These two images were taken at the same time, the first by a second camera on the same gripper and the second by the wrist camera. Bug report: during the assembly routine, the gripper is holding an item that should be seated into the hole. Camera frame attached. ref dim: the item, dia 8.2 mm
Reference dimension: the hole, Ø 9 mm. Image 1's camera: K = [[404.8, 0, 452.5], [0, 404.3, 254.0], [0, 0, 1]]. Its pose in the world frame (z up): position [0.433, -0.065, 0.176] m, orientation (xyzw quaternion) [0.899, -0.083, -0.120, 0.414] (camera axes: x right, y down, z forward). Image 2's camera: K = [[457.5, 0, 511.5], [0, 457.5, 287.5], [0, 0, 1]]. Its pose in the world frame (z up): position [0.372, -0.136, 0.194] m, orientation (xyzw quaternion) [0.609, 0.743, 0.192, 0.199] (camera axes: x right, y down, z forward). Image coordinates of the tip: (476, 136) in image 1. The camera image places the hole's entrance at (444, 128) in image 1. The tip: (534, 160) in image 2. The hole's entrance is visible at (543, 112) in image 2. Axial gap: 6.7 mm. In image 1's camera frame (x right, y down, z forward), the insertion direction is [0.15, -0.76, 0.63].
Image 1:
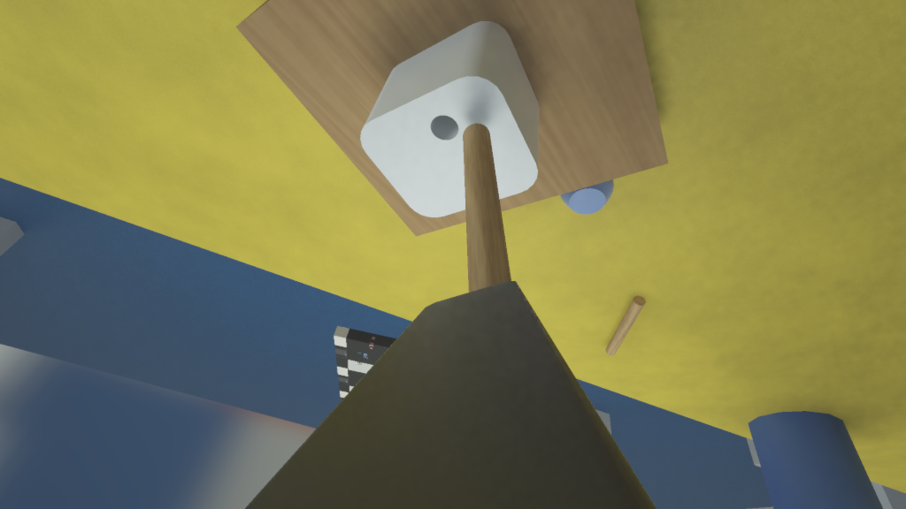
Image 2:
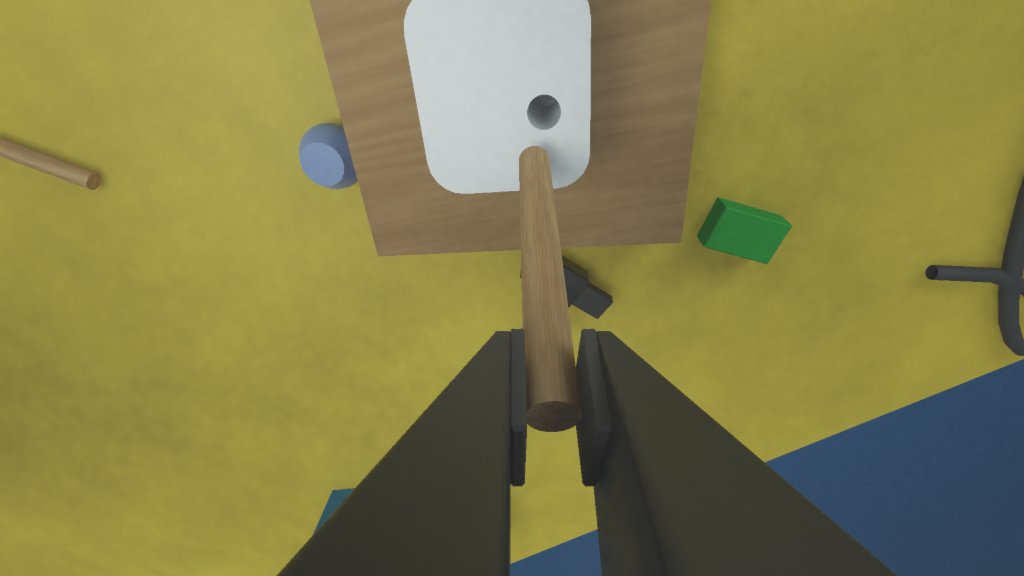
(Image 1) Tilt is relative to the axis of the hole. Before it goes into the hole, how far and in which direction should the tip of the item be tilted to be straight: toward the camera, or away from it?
9° toward the camera
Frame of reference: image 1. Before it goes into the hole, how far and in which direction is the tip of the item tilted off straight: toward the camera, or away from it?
9° away from the camera
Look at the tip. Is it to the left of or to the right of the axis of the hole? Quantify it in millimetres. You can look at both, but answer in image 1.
Right, 10 mm
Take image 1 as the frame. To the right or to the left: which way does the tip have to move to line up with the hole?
Left
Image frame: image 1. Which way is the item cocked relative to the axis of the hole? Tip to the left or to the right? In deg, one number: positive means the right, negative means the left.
-7
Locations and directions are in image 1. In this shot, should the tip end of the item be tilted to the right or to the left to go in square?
It should be tilted to the right.
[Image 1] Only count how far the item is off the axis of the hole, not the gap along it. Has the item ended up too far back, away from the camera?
No
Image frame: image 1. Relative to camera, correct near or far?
Far
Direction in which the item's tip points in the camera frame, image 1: [0.00, -0.68, 0.73]
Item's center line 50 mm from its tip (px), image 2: (543, 287)
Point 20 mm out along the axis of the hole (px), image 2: (543, 130)
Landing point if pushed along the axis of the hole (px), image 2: (534, 153)
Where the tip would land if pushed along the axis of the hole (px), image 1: (478, 123)
